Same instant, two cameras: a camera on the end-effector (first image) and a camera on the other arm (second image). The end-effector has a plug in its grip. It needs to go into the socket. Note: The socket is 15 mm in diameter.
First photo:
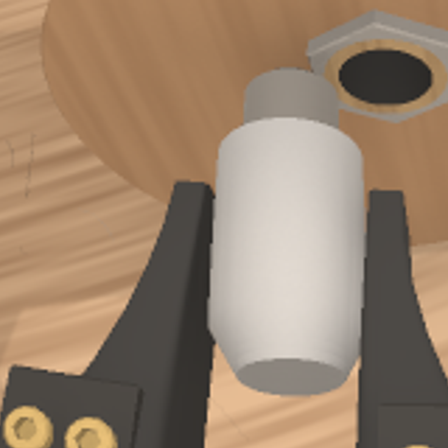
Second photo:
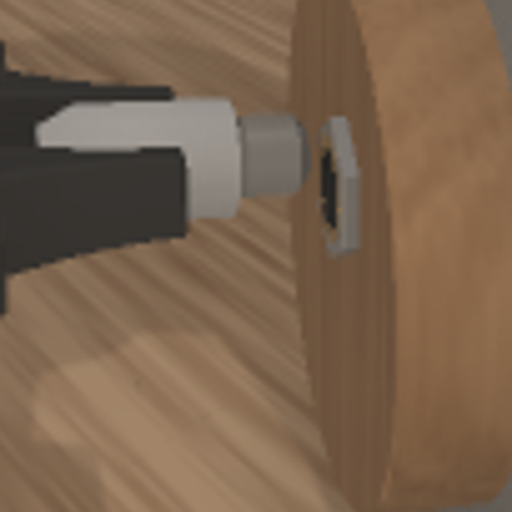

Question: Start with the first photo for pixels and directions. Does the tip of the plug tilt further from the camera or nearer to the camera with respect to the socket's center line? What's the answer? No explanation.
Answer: Further
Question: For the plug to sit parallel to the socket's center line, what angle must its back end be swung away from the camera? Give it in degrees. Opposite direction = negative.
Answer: 3
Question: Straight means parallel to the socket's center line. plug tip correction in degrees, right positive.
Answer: 4
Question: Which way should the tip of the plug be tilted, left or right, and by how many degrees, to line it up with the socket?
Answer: Right, 4 degrees
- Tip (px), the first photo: [291, 87]
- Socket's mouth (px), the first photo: [385, 78]
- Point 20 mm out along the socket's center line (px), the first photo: [383, 186]
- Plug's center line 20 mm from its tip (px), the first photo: [289, 194]
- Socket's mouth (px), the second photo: [329, 188]
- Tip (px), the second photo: [303, 152]
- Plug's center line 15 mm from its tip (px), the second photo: [223, 157]
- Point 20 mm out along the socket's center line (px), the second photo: [215, 195]
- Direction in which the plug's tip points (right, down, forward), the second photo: [0.95, -0.02, 0.31]
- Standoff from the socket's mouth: 1.8 mm
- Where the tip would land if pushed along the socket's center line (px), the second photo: [313, 152]
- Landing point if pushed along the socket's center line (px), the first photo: [292, 78]
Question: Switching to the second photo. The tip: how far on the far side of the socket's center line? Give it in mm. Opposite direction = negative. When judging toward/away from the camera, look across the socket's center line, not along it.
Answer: 13.3
